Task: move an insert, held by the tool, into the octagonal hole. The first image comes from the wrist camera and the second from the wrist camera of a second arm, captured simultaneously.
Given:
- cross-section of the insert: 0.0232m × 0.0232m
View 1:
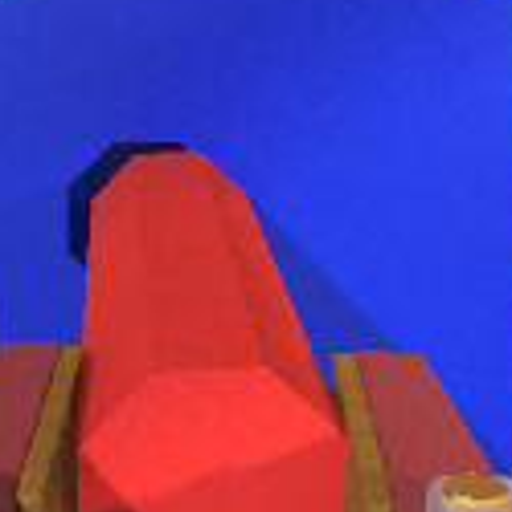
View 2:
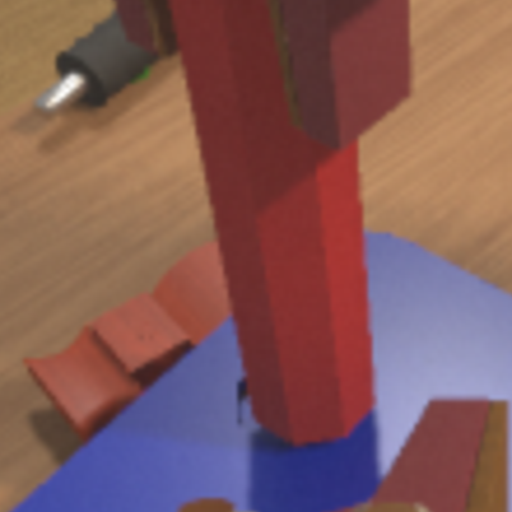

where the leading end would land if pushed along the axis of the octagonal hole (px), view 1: (170, 221)
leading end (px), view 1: (170, 227)
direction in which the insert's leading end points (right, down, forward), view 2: [-0.07, 0.62, 0.78]
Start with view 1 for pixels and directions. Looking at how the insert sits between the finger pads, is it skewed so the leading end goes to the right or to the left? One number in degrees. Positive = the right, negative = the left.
-3.9
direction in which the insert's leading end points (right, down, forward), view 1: [-0.04, -0.25, 0.97]
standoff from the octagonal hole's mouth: 4.0 mm
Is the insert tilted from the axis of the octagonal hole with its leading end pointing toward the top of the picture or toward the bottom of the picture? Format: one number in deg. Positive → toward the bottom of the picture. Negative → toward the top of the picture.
0.4
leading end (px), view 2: (312, 391)
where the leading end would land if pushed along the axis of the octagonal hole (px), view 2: (315, 403)
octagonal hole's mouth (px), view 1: (147, 220)
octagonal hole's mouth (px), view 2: (301, 394)
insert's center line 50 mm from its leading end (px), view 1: (185, 321)
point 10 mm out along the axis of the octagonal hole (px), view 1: (144, 236)
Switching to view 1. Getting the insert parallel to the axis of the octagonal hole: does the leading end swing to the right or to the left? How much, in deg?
right, 3.2°
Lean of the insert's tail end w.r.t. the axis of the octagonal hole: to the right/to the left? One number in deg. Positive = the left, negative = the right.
-3.2
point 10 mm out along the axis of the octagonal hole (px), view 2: (294, 363)
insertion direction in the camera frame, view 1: [0.01, -0.26, 0.97]
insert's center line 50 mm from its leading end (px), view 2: (288, 212)
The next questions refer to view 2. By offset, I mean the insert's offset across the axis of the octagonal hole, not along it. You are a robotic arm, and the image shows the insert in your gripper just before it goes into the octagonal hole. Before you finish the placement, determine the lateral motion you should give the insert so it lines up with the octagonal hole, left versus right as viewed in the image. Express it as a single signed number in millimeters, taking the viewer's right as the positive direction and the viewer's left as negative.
-2.2 mm
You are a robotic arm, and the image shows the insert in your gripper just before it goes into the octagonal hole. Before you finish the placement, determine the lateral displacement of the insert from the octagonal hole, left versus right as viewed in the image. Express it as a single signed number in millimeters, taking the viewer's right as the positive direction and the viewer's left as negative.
+2.2 mm
